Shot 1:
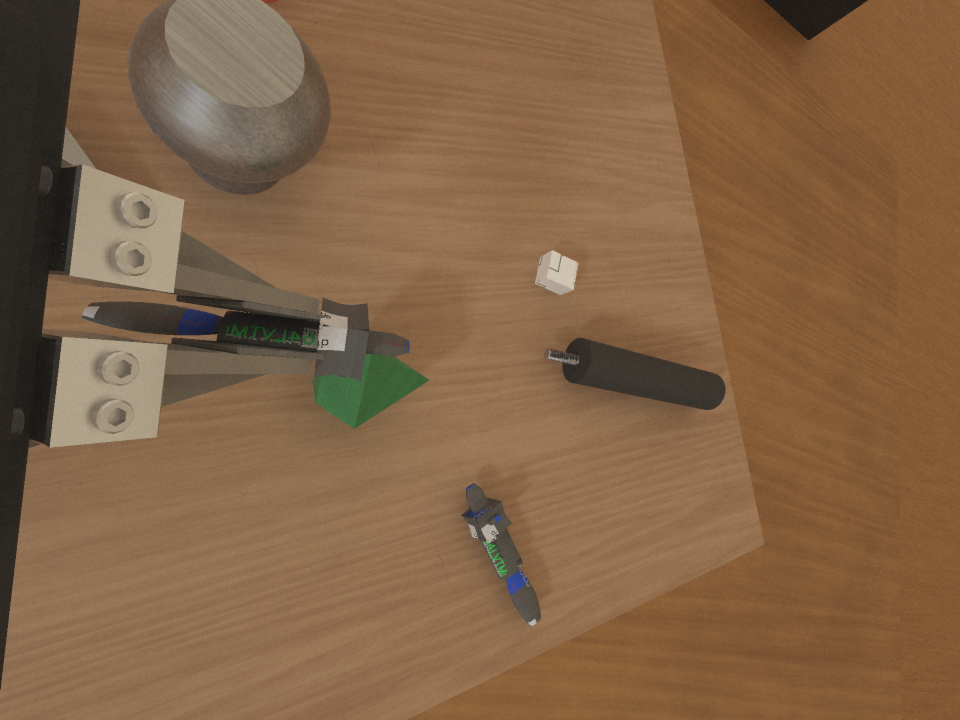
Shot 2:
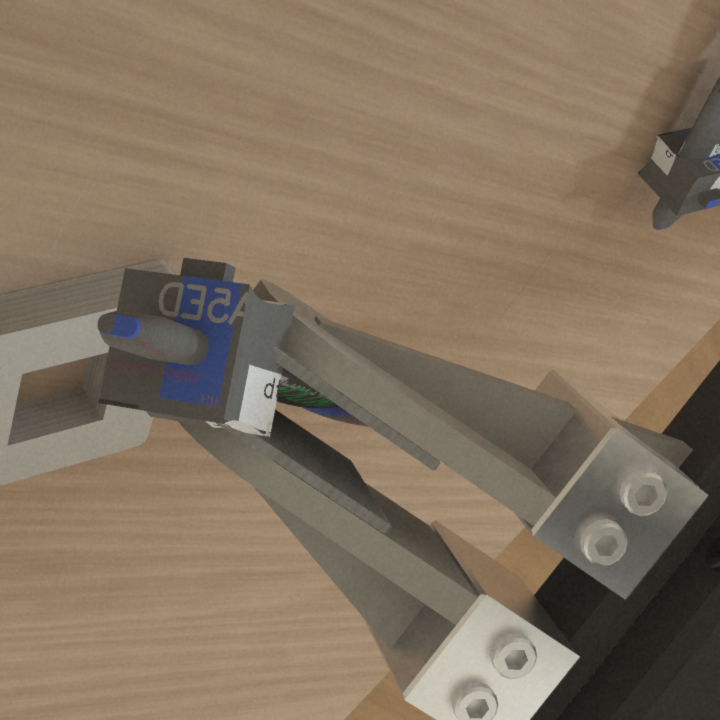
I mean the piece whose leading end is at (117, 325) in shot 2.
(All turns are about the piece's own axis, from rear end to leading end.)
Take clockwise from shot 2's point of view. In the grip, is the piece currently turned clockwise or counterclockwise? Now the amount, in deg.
counterclockwise, 29°
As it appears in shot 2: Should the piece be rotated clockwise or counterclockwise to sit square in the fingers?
clockwise
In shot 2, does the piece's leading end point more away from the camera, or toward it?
toward
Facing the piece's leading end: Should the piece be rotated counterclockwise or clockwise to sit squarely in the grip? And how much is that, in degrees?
clockwise, 29°
